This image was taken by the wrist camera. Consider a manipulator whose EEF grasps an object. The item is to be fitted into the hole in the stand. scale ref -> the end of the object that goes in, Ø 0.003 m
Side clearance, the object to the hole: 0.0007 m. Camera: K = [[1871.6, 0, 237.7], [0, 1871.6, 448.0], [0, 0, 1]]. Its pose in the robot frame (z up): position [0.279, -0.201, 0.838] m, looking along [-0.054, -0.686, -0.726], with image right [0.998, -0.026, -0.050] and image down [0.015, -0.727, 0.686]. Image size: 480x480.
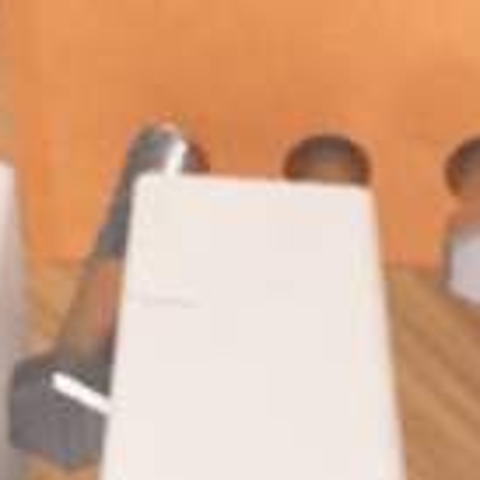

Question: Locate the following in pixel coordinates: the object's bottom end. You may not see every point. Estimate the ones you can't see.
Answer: (162, 149)
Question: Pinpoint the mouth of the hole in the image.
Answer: (166, 170)
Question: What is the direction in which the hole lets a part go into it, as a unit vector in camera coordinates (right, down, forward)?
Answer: [0.05, -0.69, 0.73]
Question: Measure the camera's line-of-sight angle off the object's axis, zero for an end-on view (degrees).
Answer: 36.1
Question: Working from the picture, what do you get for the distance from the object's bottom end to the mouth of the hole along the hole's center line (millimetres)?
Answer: 1
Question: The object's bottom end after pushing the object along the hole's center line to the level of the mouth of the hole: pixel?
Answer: (164, 132)
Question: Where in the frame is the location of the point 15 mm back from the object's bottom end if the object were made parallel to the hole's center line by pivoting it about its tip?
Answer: (134, 353)
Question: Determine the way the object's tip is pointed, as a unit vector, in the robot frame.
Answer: [0.12, -0.01, -0.99]
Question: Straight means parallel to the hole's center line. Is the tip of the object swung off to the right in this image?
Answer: Yes.
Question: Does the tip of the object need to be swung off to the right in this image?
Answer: No.
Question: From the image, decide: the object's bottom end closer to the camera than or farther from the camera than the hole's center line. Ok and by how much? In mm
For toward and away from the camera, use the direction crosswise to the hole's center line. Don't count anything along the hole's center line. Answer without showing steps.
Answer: 2 mm closer
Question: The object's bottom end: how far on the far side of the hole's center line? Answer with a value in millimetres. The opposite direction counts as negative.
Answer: -2
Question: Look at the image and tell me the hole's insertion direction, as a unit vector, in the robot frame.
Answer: [0.00, 0.00, -1.00]
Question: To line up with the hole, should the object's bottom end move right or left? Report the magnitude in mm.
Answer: 0 mm
